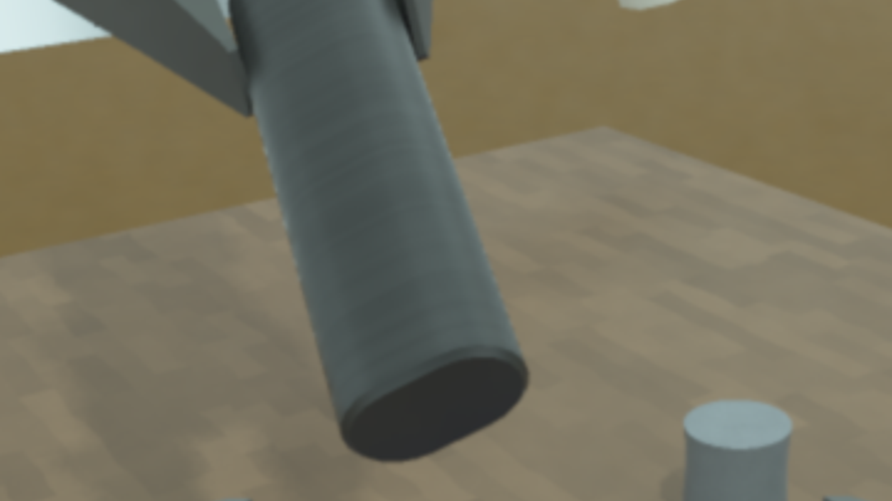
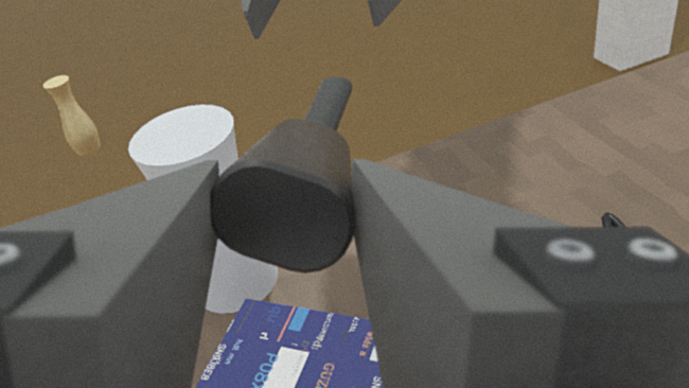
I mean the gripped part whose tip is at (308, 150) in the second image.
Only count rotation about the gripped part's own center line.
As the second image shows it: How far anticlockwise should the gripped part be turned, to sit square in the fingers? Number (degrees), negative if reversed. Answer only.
18

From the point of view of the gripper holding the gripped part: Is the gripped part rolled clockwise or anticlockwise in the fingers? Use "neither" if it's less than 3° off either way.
clockwise

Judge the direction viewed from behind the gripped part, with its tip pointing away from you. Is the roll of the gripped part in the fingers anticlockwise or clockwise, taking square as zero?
clockwise
